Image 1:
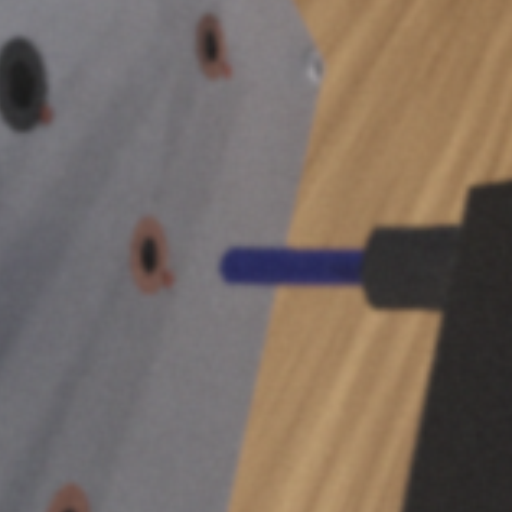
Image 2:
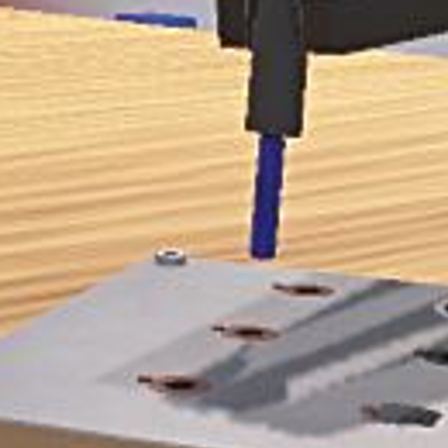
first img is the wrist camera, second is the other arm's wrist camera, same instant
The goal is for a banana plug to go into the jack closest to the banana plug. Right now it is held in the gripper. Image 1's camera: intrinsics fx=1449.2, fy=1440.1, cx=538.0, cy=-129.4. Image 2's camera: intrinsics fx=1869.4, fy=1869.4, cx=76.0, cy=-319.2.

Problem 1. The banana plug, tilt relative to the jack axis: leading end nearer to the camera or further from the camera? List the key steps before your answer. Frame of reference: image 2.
If it were straight, the banana plug would be seen about 78° from end-on
It's seen about 84° from end-on
Its back end leans 84 - 78 = 6° further from the camera, so its leading end points nearer to the camera
Final answer: Nearer
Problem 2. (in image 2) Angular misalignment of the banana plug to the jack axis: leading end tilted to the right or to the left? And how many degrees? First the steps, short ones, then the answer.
Leading end at (261, 259)
30 mm back along its center line: (280, 52)
If it were straight, that would be at (263, 52)
The difference has a component of 16.7 px to the right
At about 6.72 px/mm, that's 16.7 / 6.72 = 2.5 mm
Its back end leans asin(2.5 / 30) = 5° that way, so its leading end points to the left
Final answer: Left, 5°
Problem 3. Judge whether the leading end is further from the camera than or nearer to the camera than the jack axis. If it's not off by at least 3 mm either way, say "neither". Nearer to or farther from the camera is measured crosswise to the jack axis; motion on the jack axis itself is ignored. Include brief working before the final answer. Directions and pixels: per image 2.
Image 2: leading end at (261, 259), jack at (249, 333)
Image 1: leading end at (225, 266), jack at (149, 255)
Let g be the gap along the axis, d the offset away from image 2's camera, and s the offset to the right in image 2
s ≈ 1.7 mm
In image 2 it looks 10.4 mm out along the axis: 0.97 g + 0.24 d = 10.4
In image 1 it looks 1.8 mm across the axis (down is positive): 0.96 d - 0.29 s = 1.8
Solving: g = 10.1 mm, d = 2.4 mm
Final answer: neither
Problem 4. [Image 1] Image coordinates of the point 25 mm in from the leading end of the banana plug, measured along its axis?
(442, 267)
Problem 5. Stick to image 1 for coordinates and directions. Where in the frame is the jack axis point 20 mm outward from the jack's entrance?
(320, 240)
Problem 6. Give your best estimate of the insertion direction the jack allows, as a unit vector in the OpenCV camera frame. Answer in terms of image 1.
[-0.97, 0.13, 0.20]
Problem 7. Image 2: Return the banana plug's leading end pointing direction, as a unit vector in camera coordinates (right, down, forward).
[-0.11, 0.98, -0.19]
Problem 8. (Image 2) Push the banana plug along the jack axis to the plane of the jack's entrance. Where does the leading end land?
(261, 329)
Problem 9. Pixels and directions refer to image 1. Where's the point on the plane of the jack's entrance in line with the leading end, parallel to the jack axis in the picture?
(139, 273)
